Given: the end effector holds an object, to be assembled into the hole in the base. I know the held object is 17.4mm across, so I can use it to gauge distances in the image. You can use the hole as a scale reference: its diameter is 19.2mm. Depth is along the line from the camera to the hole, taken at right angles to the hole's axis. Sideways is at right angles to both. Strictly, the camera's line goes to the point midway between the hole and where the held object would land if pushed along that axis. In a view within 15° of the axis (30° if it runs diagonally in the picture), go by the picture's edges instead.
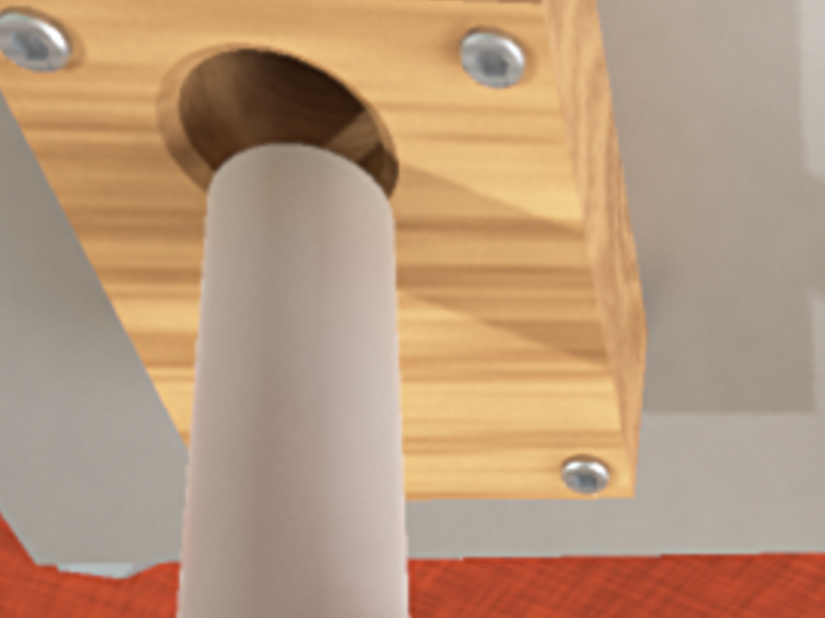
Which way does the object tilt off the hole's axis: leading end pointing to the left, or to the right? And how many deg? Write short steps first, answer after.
Leading end at (303, 215)
50 mm back along its center line: (297, 572)
If it were straight, that would be at (192, 578)
The difference has a component of 97.7 px to the right
At about 13.23 px/mm, that's 97.7 / 13.23 = 7.4 mm
Its back end leans asin(7.4 / 50) = 9° that way, so its leading end points to the left
Final answer: 9 degrees left
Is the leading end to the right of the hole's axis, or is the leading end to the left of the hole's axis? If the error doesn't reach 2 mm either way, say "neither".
right
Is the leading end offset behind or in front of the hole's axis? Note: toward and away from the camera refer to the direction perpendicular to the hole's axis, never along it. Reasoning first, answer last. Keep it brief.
Leading end at (303, 215), hole at (280, 143)
Gap along the axis ≈ 3.9 mm
Pushed straight in, it lands at (310, 192)
Its miss has a component of 35.3 px away from the viewer
Scale that way ≈ 7.38 px/mm
Offset = 35.3 / 7.38 = 4.8 mm
Final answer: behind
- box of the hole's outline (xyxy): [174, 58, 380, 219]
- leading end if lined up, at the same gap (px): (272, 165)
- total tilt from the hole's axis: 10 degrees
